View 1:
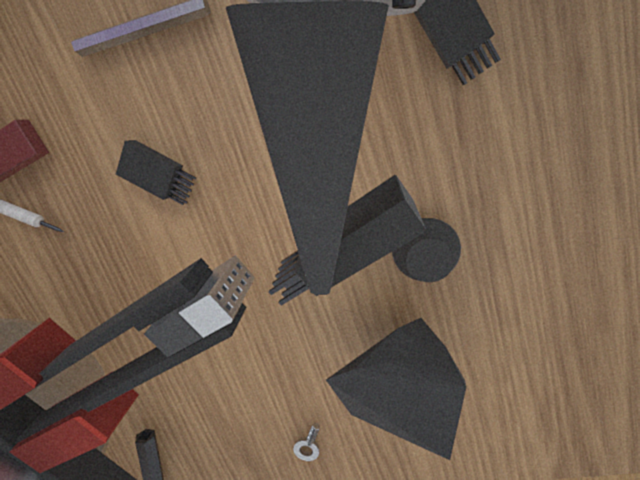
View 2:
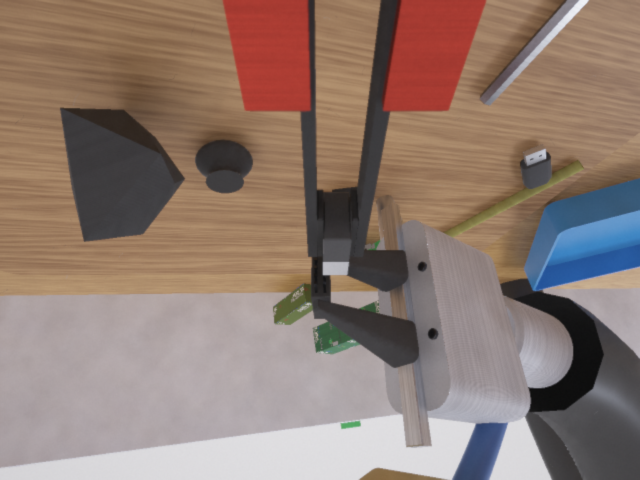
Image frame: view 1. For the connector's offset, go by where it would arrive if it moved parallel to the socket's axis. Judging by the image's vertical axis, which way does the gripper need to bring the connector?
Up

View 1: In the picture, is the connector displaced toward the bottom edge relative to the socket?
Yes

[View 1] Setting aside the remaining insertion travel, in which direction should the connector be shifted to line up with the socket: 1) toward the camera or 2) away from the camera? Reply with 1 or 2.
1

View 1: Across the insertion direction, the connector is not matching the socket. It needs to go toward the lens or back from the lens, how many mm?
Toward the lens, 1.9 mm.

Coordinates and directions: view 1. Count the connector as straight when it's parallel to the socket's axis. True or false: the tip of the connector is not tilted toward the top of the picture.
True

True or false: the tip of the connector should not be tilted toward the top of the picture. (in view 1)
False

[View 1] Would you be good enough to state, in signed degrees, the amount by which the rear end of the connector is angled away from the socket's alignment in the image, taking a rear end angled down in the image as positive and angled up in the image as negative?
-3°
